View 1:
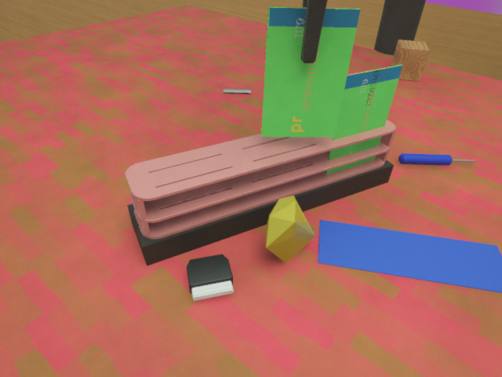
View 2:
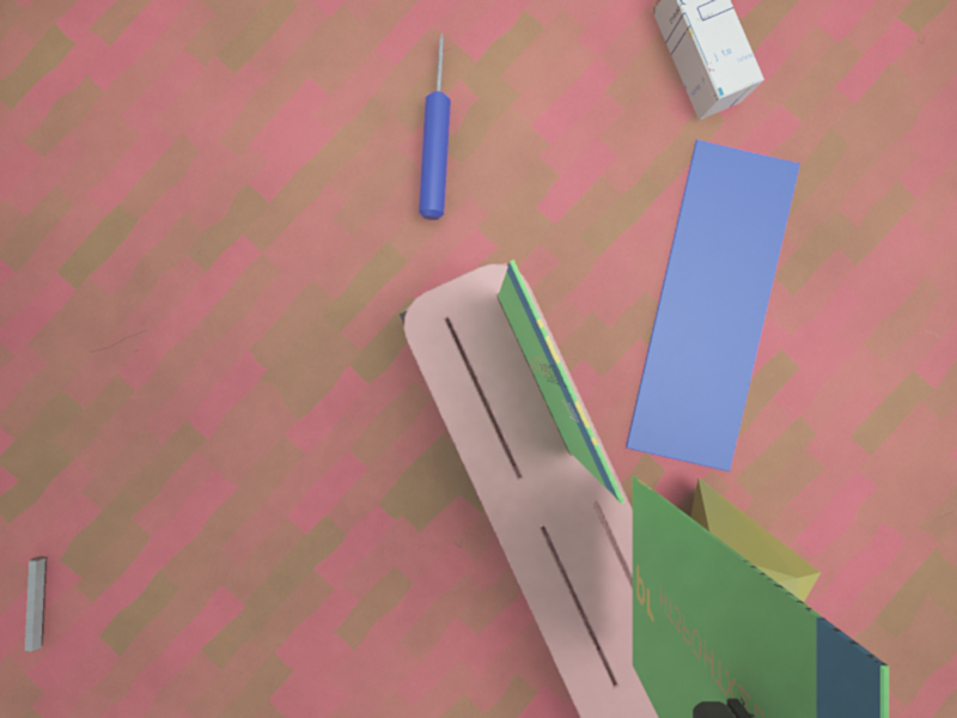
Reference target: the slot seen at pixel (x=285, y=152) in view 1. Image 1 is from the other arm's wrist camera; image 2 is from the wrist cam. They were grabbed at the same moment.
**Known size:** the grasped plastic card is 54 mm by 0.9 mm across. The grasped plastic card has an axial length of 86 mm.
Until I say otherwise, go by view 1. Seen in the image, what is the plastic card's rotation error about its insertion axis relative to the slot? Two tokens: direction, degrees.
clockwise 25
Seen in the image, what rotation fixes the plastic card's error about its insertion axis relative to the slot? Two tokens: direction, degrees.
anticlockwise 25
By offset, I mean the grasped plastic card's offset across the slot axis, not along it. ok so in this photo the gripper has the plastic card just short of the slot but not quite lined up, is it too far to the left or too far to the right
too far to the right
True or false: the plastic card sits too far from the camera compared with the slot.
True
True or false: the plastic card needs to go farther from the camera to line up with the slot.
False
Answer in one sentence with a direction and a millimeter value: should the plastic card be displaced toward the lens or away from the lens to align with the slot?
It should be displaced 4.7 mm toward the lens.
